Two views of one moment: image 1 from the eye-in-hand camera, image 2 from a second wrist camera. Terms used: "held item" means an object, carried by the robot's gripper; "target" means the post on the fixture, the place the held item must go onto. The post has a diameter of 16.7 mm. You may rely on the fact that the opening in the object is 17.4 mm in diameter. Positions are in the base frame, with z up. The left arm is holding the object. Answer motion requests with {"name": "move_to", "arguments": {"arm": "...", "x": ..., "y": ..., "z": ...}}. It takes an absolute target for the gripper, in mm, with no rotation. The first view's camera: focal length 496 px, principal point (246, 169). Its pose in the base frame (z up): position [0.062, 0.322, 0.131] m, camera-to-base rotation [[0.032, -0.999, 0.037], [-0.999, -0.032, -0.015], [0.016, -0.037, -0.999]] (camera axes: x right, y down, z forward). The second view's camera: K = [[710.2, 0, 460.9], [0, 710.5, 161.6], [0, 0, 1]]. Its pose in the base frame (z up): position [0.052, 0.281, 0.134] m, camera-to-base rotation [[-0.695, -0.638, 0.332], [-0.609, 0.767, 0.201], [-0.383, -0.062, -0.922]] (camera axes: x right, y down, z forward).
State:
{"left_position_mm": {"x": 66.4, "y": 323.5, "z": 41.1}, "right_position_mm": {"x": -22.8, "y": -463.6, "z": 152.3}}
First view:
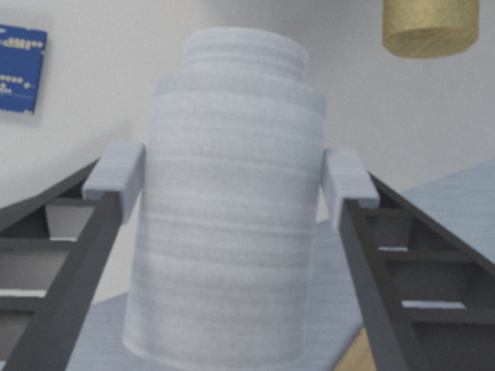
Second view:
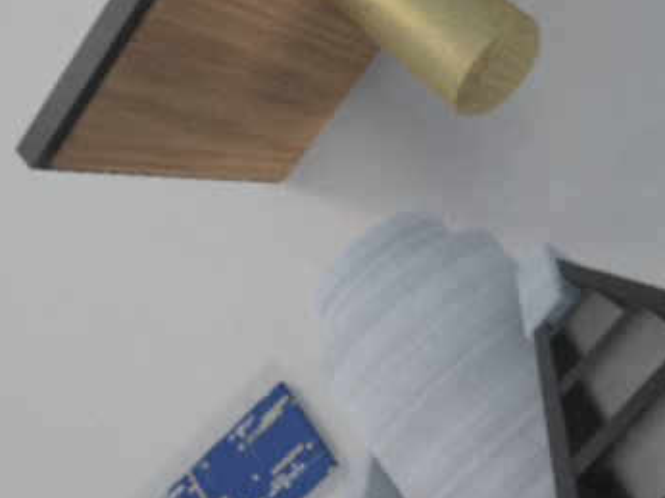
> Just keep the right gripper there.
{"name": "move_to", "arguments": {"arm": "right", "x": -22.8, "y": -463.6, "z": 152.3}}
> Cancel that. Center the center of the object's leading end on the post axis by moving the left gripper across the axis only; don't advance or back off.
{"name": "move_to", "arguments": {"arm": "left", "x": 66.4, "y": 290.0, "z": 41.9}}
